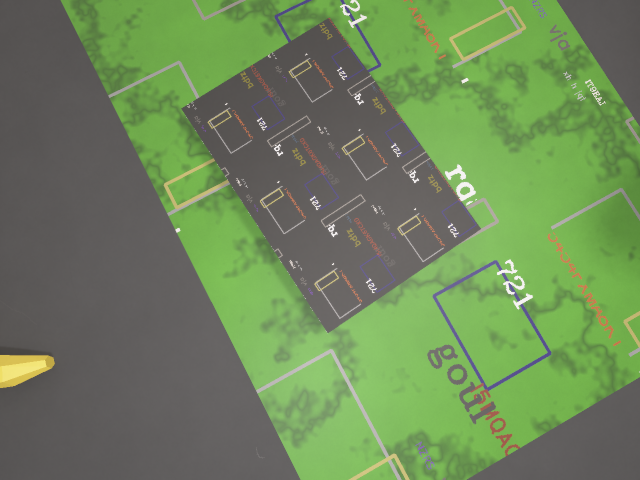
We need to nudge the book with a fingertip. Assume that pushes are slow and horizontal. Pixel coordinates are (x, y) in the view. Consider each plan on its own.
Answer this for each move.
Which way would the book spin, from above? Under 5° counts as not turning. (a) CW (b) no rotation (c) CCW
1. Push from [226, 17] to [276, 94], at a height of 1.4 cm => b
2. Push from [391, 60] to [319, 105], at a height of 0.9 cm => c
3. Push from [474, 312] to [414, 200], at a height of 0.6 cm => c
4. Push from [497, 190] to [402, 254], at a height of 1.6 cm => a
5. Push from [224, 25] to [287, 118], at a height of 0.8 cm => b
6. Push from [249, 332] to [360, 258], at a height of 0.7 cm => c
